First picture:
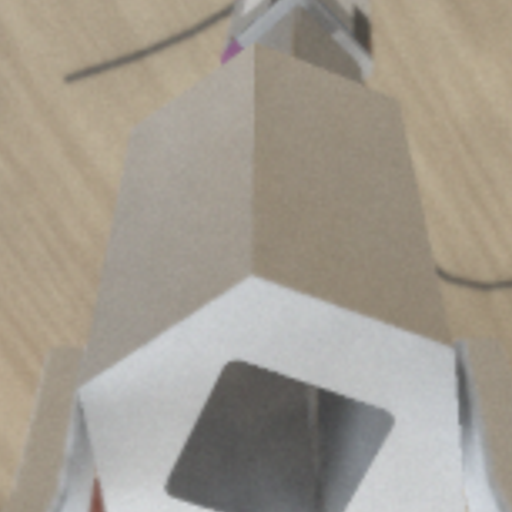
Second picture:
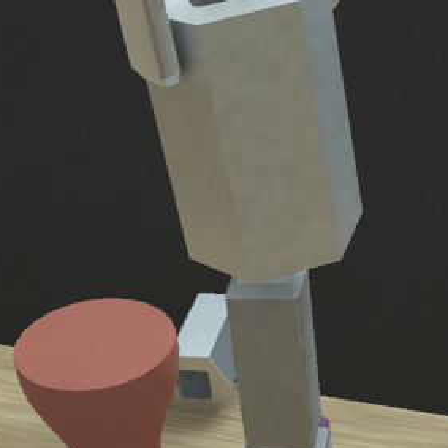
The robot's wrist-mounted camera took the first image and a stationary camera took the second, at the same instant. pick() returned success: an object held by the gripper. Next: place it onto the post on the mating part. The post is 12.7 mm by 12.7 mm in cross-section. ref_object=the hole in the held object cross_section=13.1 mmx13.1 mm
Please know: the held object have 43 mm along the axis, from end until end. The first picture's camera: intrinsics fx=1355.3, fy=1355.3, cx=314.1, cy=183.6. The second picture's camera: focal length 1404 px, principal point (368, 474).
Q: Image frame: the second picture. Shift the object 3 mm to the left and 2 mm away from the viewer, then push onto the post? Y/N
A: No. Tilt the object's back end 4.3° to the right, pivoting on its leading end. Twist it 22.8° clockwise, as seen from its back end. Then make that move, and guide it straight on.
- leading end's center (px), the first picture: (273, 181)
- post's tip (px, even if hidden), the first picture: (285, 180)
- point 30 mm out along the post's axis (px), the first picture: (272, 323)
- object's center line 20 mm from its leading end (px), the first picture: (275, 287)
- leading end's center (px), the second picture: (277, 236)
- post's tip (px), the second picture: (265, 269)
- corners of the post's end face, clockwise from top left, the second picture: (240, 253), (300, 253), (291, 286), (230, 285)
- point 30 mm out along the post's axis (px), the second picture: (246, 105)
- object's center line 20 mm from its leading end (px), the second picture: (255, 125)
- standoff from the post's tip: 7 mm
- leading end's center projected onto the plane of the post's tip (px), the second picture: (281, 274)
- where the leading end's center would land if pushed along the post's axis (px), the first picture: (277, 152)

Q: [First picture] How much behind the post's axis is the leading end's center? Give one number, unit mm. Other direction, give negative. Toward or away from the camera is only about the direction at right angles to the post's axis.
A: -3

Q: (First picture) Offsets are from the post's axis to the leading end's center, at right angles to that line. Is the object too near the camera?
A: Yes

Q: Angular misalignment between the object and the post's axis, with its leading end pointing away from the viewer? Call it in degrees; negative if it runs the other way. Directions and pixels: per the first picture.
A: -2.7

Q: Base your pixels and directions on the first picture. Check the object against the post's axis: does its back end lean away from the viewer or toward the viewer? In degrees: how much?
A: 2.7° away

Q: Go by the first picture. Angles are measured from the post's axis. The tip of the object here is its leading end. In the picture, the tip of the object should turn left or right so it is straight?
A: right

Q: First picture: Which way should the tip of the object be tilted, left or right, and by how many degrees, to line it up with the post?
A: Right, 3.4 degrees
